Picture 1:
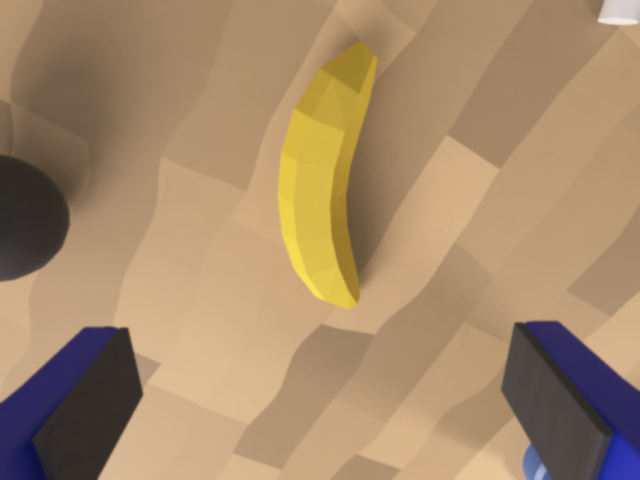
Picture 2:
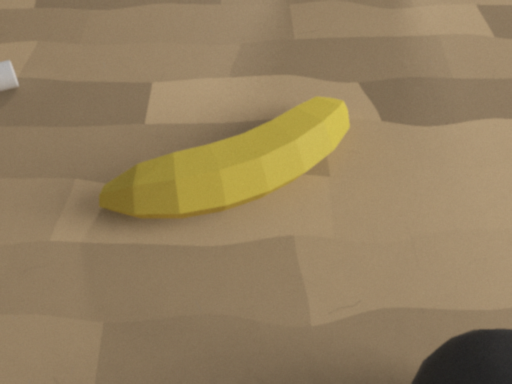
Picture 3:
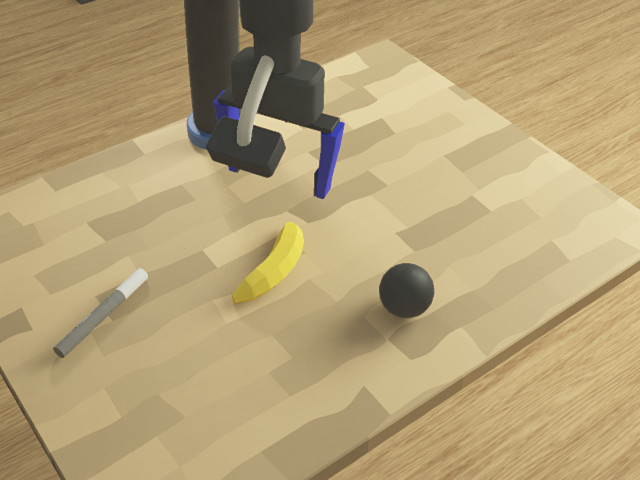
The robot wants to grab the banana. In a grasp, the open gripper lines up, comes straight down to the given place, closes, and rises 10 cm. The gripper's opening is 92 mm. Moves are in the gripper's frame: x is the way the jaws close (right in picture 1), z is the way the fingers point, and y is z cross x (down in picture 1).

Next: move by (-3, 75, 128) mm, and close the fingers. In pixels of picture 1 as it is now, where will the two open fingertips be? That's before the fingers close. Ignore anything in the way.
(241, 323) and (392, 321)

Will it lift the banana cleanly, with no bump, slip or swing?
No.

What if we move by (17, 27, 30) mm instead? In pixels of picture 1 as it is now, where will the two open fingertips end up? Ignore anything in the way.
(236, 367) and (504, 363)
